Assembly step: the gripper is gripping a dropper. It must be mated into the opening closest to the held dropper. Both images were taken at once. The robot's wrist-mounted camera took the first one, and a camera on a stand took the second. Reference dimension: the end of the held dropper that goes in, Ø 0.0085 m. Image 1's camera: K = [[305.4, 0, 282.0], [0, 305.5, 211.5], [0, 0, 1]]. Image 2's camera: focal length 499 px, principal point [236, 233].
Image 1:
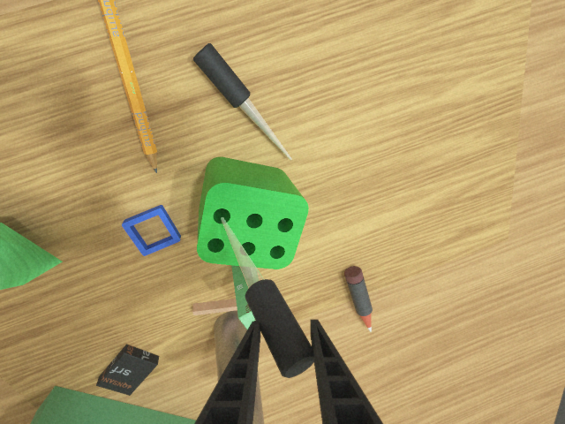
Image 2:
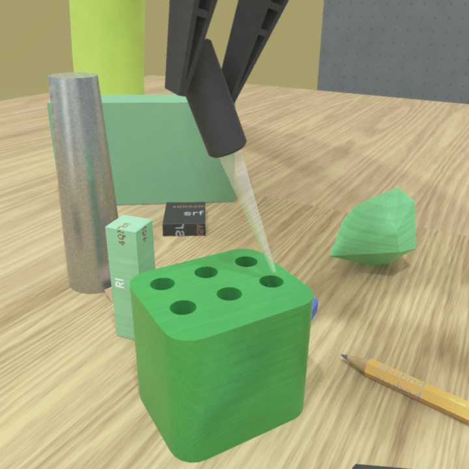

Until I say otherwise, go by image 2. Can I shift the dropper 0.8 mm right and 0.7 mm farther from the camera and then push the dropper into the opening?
Not yet. That move goes the wrong way. Swing the dropper's back end 20° right and 2° farther from the camera, pivoting on its tip. Shift the dropper 0.8 mm left and 0.7 mm farther from the camera. Then slide it straight in.
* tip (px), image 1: [222, 218]
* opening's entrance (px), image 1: [221, 216]
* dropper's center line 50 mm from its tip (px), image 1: [256, 284]
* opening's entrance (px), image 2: [271, 281]
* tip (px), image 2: [273, 271]
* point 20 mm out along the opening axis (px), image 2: [273, 236]
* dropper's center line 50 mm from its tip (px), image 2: [231, 158]
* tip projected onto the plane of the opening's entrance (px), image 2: [273, 282]
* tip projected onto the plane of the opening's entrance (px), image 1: [221, 214]
